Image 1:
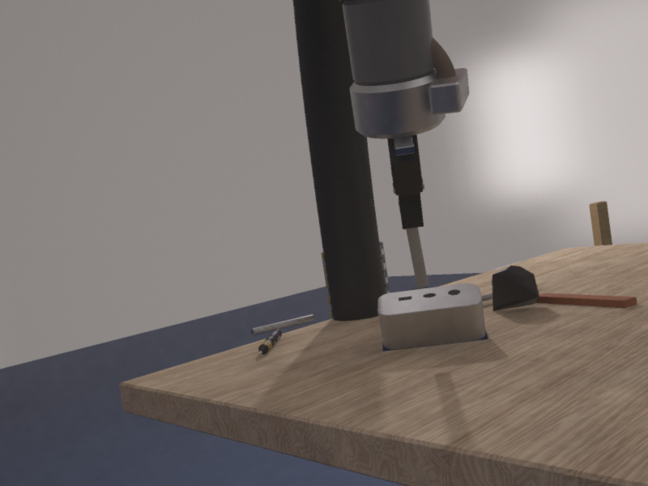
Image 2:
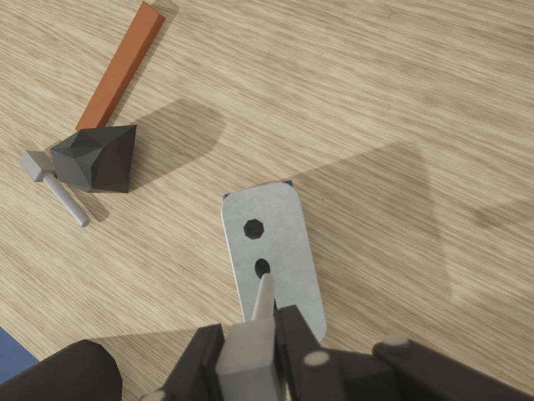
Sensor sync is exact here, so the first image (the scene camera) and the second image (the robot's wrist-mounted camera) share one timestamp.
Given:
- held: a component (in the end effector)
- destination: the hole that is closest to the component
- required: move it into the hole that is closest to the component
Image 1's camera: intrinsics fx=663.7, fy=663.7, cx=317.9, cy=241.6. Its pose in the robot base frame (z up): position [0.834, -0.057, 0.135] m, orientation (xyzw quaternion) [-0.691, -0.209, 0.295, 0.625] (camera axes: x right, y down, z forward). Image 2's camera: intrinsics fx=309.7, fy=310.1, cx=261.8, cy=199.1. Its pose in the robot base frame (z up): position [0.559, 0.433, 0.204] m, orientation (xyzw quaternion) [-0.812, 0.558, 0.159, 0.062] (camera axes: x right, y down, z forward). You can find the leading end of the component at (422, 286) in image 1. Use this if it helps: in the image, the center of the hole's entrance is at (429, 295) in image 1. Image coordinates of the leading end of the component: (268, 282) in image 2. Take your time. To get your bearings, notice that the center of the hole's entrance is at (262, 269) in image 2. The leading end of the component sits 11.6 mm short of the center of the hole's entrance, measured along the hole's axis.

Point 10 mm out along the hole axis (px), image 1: (428, 285)
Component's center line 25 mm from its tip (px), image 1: (418, 261)
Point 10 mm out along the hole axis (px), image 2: (262, 273)
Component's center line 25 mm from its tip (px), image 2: (265, 301)
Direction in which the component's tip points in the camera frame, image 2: [0.07, -0.06, 1.00]
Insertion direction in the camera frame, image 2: [0.02, -0.01, 1.00]
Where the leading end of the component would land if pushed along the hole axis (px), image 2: (268, 276)
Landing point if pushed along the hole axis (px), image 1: (424, 297)
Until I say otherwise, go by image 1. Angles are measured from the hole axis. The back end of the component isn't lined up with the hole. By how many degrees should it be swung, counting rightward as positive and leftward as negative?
+2°
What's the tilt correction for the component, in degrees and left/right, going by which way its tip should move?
2° left
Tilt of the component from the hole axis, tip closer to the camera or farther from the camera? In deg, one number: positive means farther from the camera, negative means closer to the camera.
-4
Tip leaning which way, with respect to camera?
Toward the camera.
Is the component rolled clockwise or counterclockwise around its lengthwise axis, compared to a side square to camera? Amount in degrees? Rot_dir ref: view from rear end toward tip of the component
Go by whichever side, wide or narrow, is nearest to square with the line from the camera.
Unclear from this view: probably between 33° clockwise and 7° counterclockwise. A closer look or another angle would help.
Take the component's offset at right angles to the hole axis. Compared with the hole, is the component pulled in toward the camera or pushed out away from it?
Pulled in
